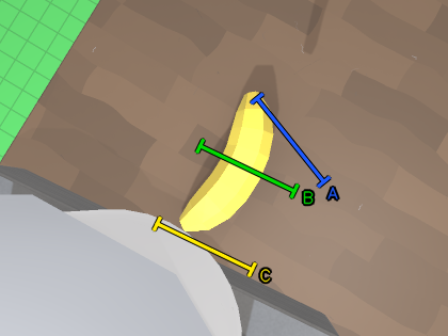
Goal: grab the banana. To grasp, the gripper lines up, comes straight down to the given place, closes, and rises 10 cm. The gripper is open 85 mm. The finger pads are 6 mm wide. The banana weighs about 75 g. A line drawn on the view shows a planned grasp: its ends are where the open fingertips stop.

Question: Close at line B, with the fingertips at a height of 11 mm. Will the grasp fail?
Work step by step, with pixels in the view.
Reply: Open fingertips: (200, 145) and (294, 191)
Way in: clear.
The fingers overlap it by 20 mm from their tips.
Width at the pads: 35 mm
Once gripped, the pads press on it head-on.
Weight: about 75 g
Center of mass: (234, 167), 5 mm horizontally from the middle of where it's gripped
The pads can hold that.
Answer: No.
